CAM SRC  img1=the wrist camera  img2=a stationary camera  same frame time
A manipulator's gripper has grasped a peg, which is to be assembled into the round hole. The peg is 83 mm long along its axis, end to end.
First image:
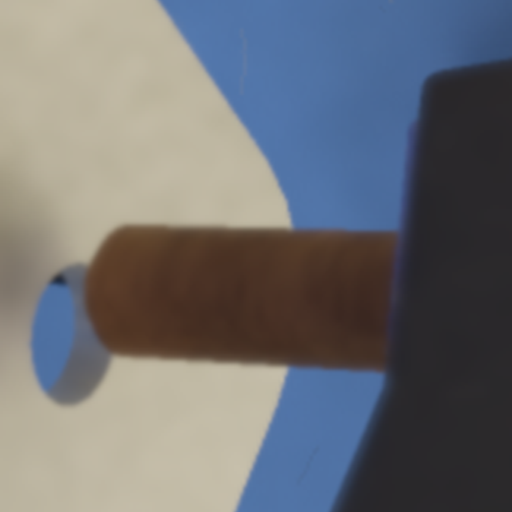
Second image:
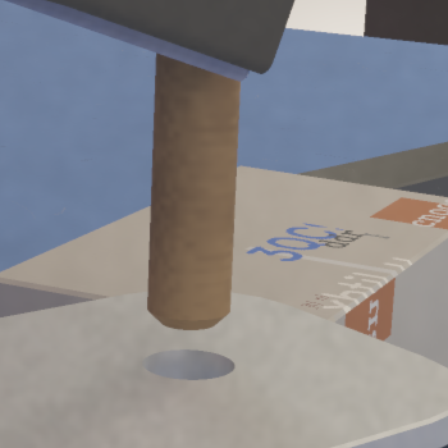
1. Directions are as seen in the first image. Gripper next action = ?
Tilt the peg's back end 2° toward the bottom of the picture, pivoting on its tip. Move the peg 3.4 mm toward the bottom of the picture and 1.6 mm further from the camera. Then slide it straight in.
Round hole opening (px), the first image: (75, 334)
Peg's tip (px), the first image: (109, 289)
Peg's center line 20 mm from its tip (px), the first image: (354, 300)
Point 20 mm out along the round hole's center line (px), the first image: (315, 359)
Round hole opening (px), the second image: (188, 364)
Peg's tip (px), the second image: (188, 322)
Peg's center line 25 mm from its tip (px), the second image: (197, 106)
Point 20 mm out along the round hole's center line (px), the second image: (197, 192)
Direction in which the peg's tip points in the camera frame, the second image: [-0.07, 0.97, 0.21]
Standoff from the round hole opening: 3.7 mm
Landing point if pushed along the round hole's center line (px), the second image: (186, 353)
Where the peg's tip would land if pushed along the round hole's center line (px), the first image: (67, 285)
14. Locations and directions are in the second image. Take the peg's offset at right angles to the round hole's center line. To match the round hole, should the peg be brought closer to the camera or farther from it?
Closer
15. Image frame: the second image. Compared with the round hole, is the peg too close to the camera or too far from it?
Too far
